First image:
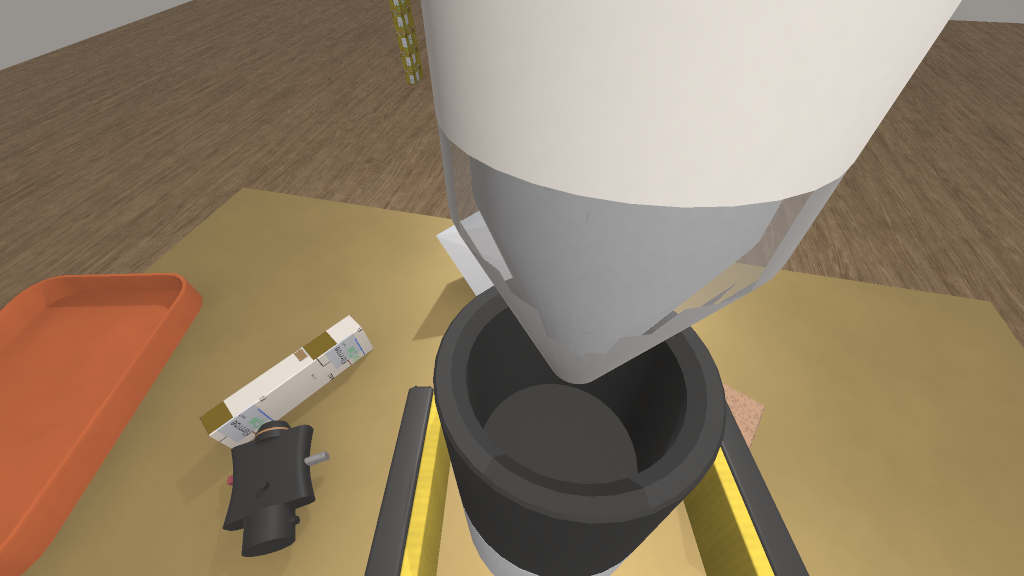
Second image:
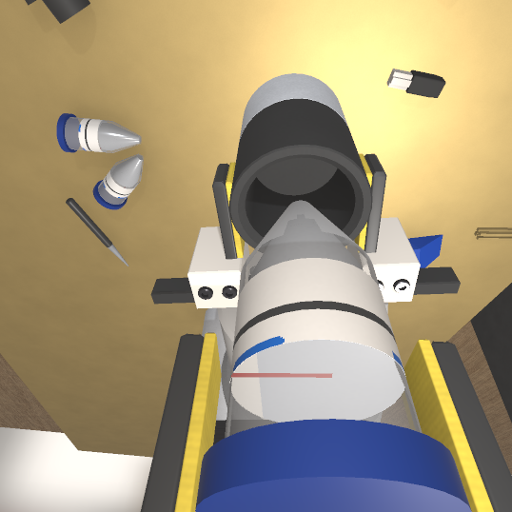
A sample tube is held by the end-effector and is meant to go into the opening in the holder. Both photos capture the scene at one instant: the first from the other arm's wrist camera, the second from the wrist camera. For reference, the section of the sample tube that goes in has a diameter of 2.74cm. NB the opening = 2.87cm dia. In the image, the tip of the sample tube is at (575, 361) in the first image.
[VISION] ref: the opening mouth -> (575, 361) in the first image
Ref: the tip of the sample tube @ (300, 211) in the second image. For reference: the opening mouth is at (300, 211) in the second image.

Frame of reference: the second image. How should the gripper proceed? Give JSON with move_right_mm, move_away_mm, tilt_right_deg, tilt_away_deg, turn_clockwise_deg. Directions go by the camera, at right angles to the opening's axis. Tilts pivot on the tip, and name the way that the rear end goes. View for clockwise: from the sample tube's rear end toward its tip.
{"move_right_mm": 0.0, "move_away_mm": 0.0, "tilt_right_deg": 0, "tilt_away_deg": 0, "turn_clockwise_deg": 0}
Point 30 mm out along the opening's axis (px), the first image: (623, 129)
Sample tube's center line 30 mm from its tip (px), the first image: (624, 127)
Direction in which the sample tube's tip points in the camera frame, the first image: [0.00, 0.72, 0.70]
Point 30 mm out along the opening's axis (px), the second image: (308, 301)
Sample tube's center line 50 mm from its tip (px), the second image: (317, 404)
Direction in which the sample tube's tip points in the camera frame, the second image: [0.03, -0.65, 0.76]
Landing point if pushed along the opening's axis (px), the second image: (300, 211)
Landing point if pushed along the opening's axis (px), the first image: (575, 361)
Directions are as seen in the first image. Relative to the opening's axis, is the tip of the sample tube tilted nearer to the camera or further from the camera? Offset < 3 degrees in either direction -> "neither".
neither
